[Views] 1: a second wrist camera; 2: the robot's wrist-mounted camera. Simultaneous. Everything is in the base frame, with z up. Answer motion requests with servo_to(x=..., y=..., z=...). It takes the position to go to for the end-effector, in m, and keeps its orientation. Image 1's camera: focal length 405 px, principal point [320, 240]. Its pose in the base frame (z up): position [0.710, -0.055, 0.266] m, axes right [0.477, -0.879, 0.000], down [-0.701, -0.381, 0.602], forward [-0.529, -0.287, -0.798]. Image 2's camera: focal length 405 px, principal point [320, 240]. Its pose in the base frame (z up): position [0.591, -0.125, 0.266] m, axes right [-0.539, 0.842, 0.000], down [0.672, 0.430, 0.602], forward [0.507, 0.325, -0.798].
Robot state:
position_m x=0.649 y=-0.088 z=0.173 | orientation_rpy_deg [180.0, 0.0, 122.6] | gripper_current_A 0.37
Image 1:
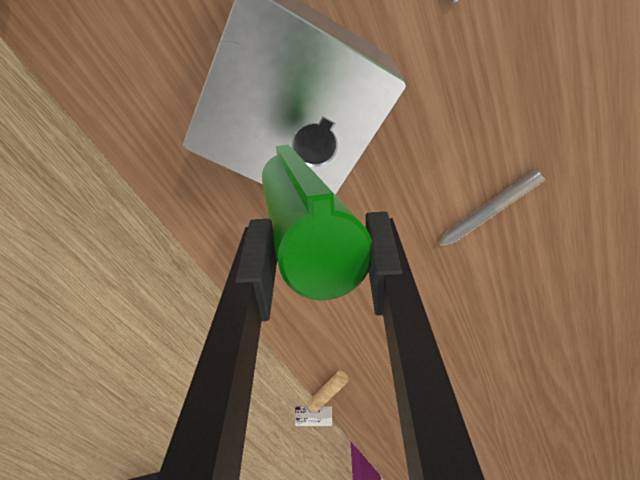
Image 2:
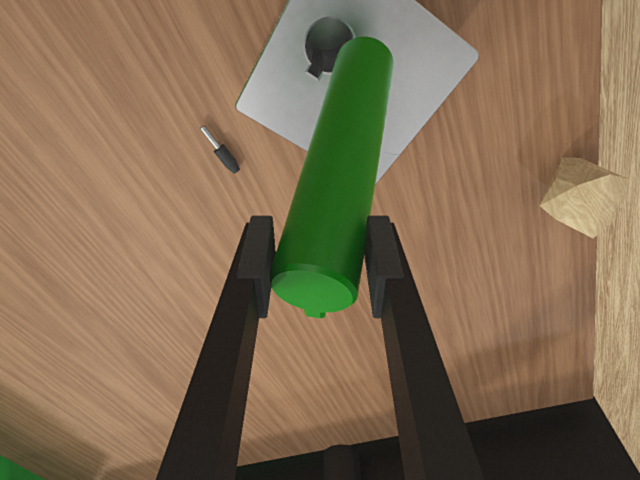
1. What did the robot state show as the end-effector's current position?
x=0.649 y=-0.088 z=0.173
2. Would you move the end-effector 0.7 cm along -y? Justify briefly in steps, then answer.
Now at x=0.649 y=-0.088 z=0.173
Move by x=0.000 y=-0.007 z=0.000
x: 0.649 + 0.000 = 0.649
y: -0.088 - 0.007 = -0.095
z: 0.173 + 0.000 = 0.173
Answer: servo_to(x=0.649, y=-0.095, z=0.173)
